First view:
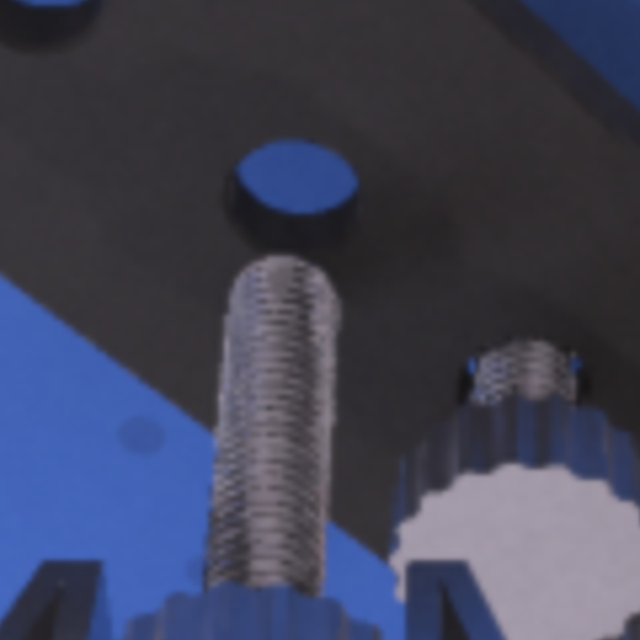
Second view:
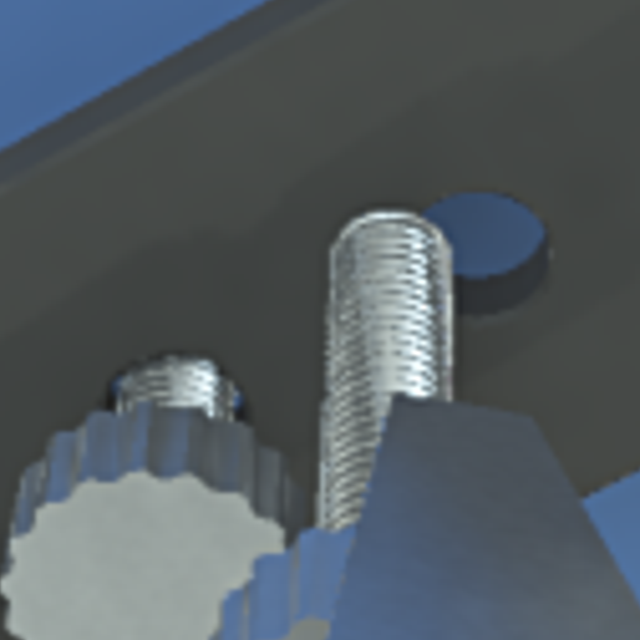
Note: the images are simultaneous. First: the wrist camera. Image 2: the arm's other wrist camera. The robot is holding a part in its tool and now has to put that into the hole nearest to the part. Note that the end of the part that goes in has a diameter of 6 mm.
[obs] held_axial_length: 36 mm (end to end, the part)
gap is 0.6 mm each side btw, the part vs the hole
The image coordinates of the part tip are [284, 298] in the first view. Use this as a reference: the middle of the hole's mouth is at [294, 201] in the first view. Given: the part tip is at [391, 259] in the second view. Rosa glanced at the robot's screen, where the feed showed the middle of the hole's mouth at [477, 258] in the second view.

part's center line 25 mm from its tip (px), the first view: [260, 614]
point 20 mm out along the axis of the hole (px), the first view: [270, 440]
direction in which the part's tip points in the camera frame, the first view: [0.00, -0.72, 0.69]
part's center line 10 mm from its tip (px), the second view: [389, 376]
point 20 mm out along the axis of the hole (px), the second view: [481, 494]
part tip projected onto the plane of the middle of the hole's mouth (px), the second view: [392, 231]
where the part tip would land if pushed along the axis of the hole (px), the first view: [287, 269]
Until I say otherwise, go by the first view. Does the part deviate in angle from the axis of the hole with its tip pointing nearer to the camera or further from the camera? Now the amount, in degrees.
further, 0.3°
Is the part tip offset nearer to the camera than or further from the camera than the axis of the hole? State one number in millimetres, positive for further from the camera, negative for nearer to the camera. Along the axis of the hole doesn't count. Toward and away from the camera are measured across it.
4.5
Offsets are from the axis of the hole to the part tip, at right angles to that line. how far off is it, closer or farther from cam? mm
farther, 4.5 mm
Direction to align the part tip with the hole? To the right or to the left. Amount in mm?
0.0 mm
